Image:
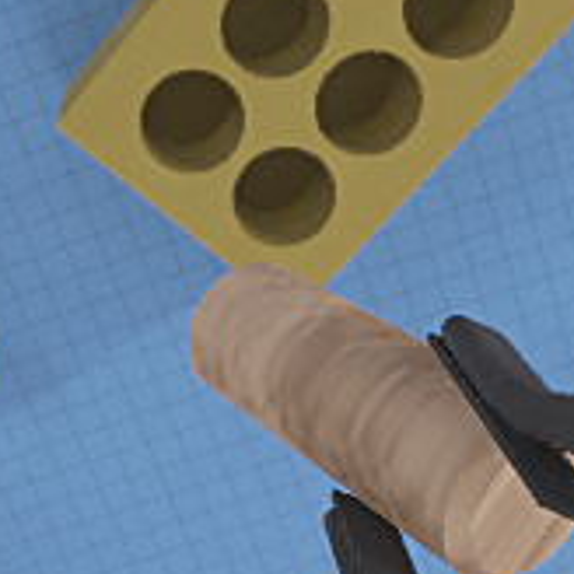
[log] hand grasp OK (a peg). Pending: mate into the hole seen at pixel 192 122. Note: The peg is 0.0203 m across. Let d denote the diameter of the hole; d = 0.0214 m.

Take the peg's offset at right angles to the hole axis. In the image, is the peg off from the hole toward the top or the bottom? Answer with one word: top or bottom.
bottom

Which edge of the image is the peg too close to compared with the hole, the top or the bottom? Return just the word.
bottom

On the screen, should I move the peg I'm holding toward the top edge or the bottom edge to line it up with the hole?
top

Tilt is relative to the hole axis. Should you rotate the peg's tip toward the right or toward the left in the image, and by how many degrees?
Toward the right, 28°

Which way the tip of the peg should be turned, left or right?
It should be turned to the right.

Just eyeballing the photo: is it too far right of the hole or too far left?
It's too far right.
